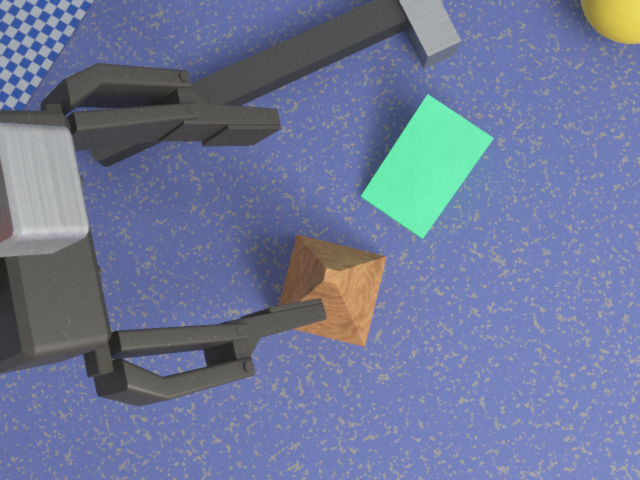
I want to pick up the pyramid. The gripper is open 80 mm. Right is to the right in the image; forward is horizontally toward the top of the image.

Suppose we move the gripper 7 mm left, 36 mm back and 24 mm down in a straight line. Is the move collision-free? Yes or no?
Yes
